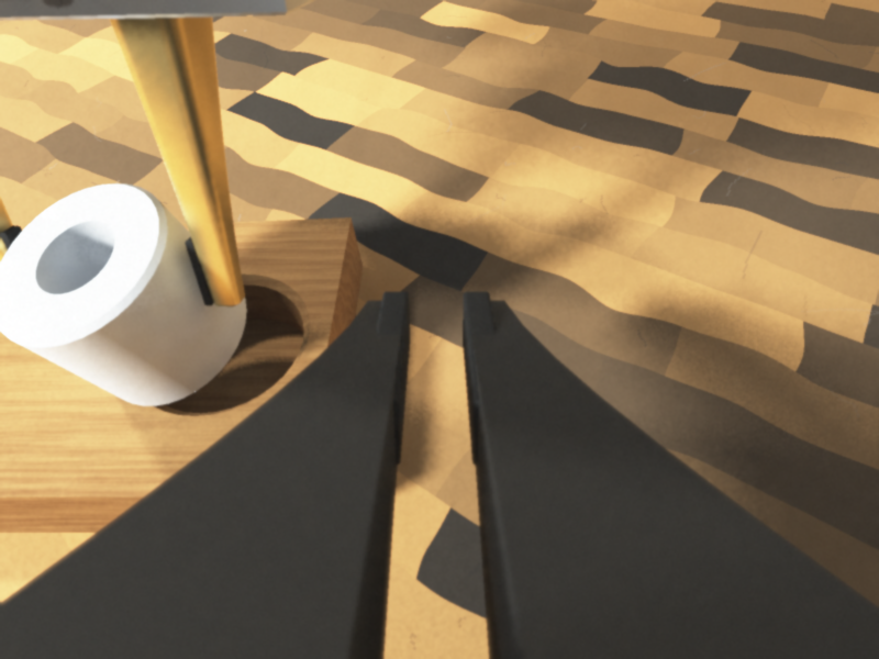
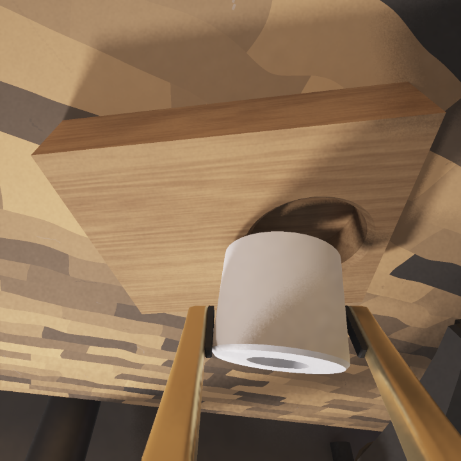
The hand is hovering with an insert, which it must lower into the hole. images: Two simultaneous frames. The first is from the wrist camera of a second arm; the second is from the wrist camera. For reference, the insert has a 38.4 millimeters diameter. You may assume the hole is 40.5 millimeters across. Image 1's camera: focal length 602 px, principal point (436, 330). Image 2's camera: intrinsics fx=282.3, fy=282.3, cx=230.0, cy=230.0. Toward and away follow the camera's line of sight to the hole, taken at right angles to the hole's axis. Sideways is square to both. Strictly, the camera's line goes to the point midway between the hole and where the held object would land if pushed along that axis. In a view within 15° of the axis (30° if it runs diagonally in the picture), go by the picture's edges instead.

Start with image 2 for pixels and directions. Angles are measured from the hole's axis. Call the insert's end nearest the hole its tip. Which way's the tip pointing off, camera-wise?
Toward the camera.

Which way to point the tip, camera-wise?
Away from the camera.
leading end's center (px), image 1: (173, 330)
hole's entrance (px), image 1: (220, 338)
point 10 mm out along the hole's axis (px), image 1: (205, 312)
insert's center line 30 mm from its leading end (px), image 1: (82, 261)
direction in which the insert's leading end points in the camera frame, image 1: [0.23, 0.46, 0.86]
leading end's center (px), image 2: (280, 261)
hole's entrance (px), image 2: (307, 246)
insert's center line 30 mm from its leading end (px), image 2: (277, 355)
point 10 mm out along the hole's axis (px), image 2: (313, 269)
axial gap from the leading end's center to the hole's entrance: 4.8 mm
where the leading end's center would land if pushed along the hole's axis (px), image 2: (279, 250)
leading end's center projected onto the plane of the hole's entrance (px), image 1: (181, 343)

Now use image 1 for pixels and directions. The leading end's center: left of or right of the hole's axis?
left

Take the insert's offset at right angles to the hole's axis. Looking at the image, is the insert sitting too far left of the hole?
Yes
